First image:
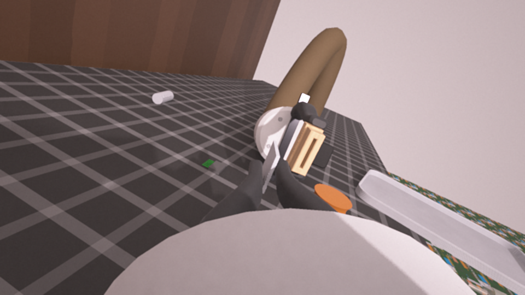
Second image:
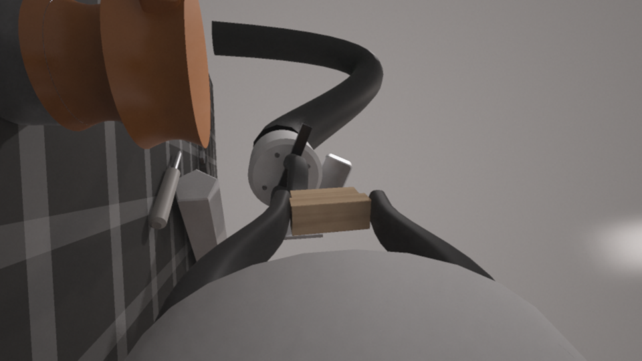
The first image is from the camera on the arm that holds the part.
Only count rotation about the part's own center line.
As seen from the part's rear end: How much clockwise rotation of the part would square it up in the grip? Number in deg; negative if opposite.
-21

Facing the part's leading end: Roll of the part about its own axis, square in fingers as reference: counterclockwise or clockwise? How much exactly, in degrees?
Counterclockwise, 21 deg
